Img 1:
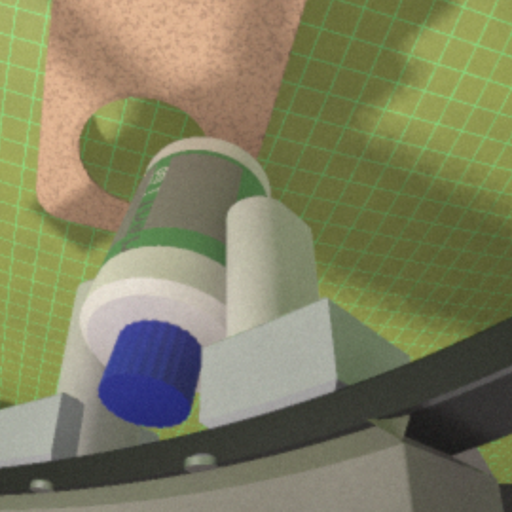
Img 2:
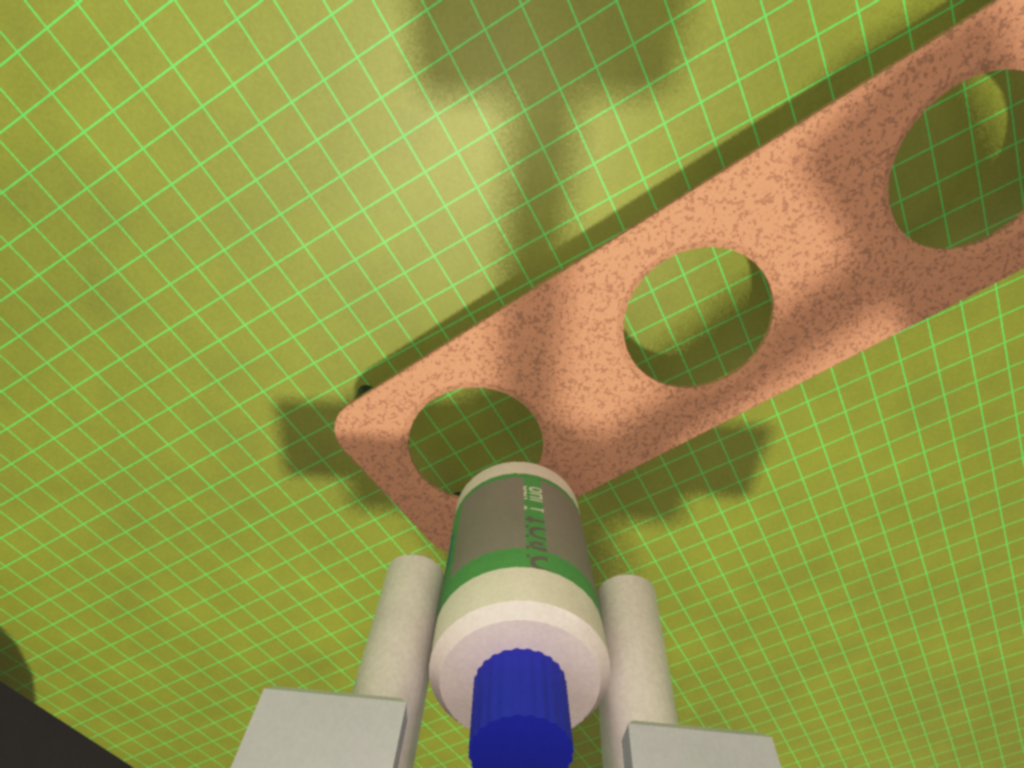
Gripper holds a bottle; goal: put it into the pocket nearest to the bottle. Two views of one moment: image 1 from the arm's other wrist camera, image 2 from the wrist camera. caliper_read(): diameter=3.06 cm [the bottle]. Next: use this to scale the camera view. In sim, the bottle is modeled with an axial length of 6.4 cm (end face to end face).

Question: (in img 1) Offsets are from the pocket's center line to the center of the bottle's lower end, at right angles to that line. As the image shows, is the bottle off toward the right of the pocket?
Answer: Yes
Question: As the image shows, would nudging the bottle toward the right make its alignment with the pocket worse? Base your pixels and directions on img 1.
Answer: Yes
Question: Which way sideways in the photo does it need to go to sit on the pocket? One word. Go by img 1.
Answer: left
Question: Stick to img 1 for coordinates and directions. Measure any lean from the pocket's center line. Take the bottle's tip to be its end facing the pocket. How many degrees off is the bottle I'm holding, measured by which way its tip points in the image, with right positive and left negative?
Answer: 7°
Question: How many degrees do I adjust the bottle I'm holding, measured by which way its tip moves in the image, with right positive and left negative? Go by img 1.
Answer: -7°
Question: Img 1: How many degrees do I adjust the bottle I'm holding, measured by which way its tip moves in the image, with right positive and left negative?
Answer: -7°
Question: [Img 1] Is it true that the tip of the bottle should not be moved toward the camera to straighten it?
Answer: No
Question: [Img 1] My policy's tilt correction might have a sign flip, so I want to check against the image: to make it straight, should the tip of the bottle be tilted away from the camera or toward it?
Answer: The tip should be tilted toward the camera.
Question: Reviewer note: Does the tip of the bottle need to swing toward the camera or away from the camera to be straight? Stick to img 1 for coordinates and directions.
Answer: The tip needs to swing 4° toward the camera.
